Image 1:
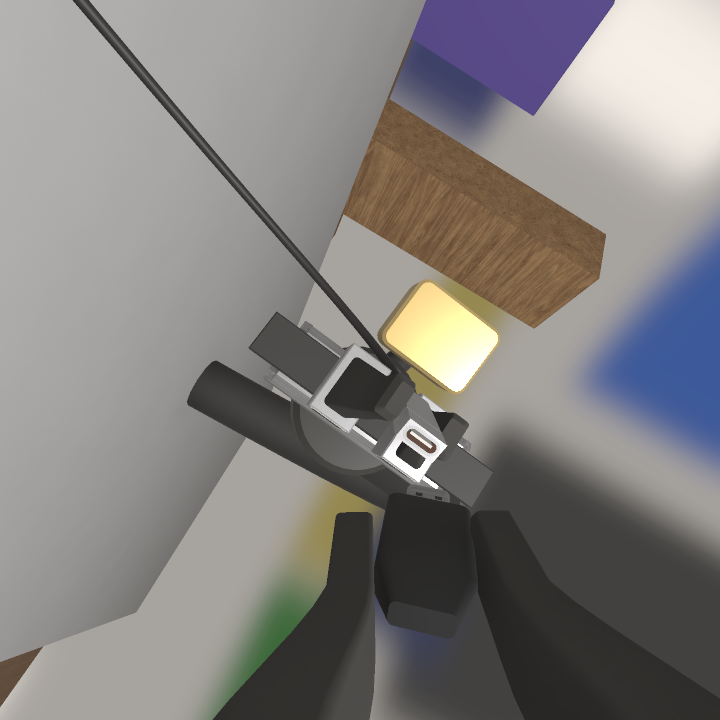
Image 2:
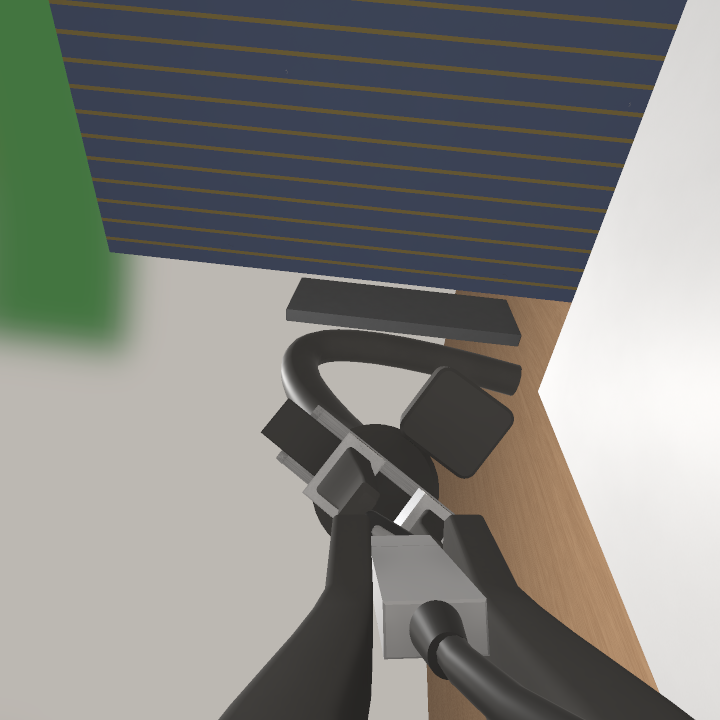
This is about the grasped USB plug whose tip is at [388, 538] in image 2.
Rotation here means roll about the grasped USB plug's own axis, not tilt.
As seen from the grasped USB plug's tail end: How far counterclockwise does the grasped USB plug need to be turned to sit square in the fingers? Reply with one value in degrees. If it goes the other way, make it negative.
8
